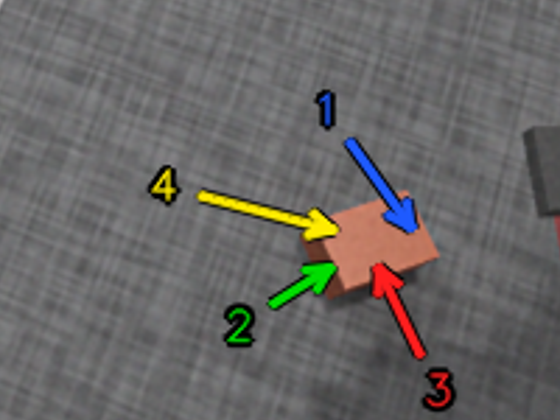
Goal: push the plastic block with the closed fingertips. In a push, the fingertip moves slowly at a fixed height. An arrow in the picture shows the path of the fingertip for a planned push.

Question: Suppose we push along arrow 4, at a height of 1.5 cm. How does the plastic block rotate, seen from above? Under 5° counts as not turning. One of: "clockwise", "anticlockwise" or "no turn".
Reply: no turn

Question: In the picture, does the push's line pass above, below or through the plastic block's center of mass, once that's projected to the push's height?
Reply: Through it

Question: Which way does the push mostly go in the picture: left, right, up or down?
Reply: right
